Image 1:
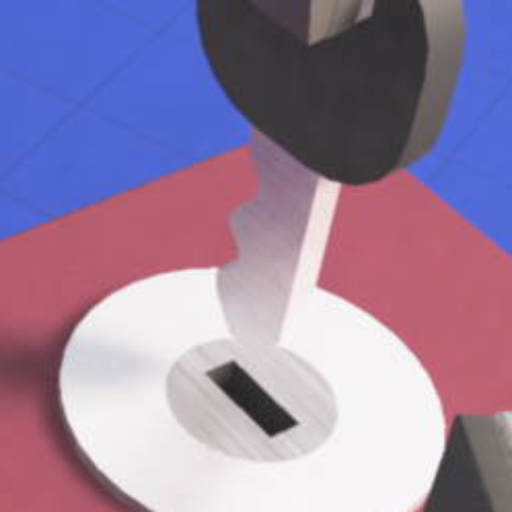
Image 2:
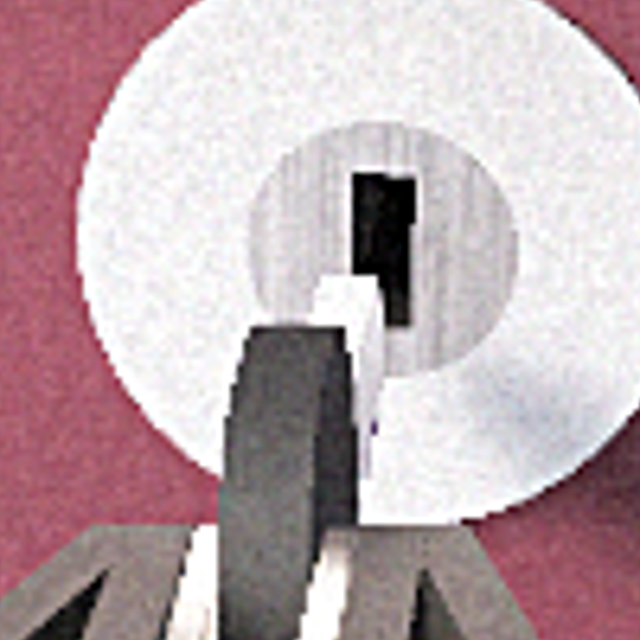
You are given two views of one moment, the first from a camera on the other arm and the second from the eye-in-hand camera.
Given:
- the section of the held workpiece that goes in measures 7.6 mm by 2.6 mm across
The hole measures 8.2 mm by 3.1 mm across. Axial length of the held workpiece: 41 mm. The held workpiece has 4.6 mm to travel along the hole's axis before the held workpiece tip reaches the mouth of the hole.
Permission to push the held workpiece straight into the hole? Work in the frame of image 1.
No. Turn the held workpiece 3 degrees clockwise, as seen from its rear end. Shift the held workpiece 1 mm right and 2 mm closer to the camera. Then guide it straight in.
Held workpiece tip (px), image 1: [250, 335]
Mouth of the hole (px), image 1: [251, 398]
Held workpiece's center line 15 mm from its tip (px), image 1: [284, 190]
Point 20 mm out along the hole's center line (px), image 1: [296, 207]
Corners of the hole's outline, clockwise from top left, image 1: [203, 373], [233, 359], [300, 424], [270, 438]
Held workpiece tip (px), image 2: [356, 327]
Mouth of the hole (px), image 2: [382, 251]
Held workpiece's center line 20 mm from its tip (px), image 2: [319, 492]
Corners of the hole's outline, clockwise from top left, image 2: [352, 172], [415, 175], [411, 329], [349, 326]
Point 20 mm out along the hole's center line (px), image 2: [348, 405]
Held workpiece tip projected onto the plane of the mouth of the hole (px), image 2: [364, 293]
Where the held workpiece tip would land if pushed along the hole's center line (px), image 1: [241, 376]

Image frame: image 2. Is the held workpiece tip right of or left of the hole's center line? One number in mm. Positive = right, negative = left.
0

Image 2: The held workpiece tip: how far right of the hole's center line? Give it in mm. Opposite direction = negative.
0
